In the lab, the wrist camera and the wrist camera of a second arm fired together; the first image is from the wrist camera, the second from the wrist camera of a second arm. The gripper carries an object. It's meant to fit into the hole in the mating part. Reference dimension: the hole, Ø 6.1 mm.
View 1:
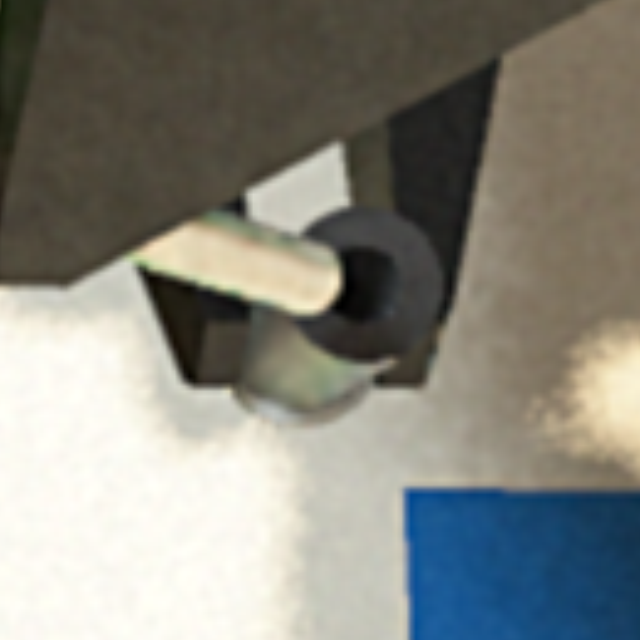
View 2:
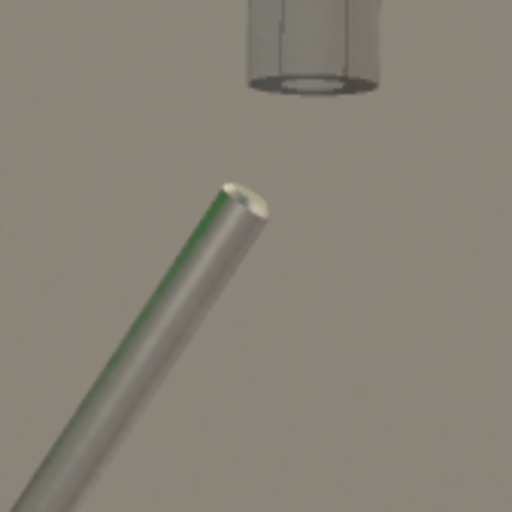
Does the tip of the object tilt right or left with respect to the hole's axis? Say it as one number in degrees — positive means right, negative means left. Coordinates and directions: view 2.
33
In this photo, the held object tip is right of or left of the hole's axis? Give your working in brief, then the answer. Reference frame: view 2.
Tip at (250, 195), hole at (312, 84)
Gap along the axis ≈ 10.4 mm
Pushed straight in, it lands at (252, 81)
Its miss has a component of 60.1 px left
Scale that way ≈ 10.9 px/mm
Offset = 60.1 / 10.9 = 5.5 mm
Final answer: Left
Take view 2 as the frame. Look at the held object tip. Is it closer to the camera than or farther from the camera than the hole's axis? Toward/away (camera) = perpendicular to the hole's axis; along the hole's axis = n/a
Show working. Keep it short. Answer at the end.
View 2: tip at (250, 195), hole at (312, 84)
View 1: tip at (310, 278), hole at (362, 284)
Let g be the gap along the axis, d the offset away from view 2's camera, and s the offset to the right in view 2
s ≈ -5.5 mm
In view 2 it looks 10.1 mm out along the axis: 0.99 g - 0.15 d = 10.1
In view 1 it looks -2.8 mm across the axis (down is positive): 0.74 d + 0.67 s = -2.8
Solving: g = 10.4 mm, d = 1.2 mm
Final answer: Farther
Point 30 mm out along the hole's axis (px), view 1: (439, 217)
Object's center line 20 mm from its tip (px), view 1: (185, 237)
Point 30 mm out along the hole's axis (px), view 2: (307, 416)
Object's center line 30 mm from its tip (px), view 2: (68, 473)
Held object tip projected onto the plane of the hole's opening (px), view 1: (290, 299)
